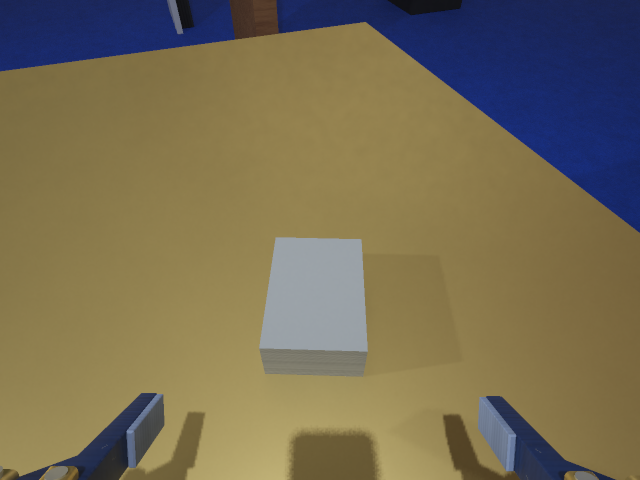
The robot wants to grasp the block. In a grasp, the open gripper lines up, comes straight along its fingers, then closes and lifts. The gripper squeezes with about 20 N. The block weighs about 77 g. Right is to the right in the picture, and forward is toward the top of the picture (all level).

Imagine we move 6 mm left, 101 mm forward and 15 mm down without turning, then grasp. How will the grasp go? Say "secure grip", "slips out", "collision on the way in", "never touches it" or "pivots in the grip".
never touches it

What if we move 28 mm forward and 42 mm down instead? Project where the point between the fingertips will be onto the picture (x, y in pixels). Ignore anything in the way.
(320, 382)

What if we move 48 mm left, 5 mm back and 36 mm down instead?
(197, 458)

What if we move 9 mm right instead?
(347, 410)

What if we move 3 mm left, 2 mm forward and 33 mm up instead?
(311, 360)
